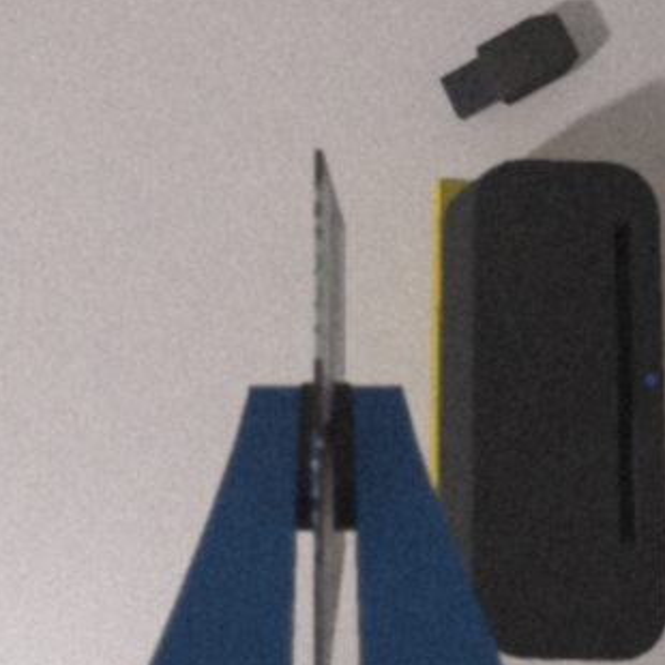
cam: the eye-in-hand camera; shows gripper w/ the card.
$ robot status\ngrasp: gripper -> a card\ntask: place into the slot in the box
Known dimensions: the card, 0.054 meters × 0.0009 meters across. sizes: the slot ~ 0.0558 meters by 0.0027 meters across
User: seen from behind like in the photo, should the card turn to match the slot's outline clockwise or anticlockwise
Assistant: clockwise
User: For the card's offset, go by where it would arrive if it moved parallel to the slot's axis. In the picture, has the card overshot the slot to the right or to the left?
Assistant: It has overshot to the left.
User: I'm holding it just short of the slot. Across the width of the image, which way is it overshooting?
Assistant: To the left.
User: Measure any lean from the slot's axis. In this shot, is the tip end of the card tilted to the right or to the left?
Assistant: It's tilted to the right.
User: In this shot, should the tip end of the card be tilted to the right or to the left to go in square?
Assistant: It should be tilted to the left.
